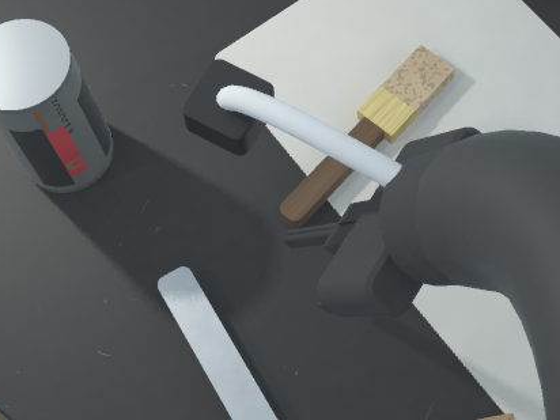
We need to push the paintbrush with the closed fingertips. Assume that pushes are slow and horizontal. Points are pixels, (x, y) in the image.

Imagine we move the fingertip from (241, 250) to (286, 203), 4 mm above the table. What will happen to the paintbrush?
It slides along with almost no turn.
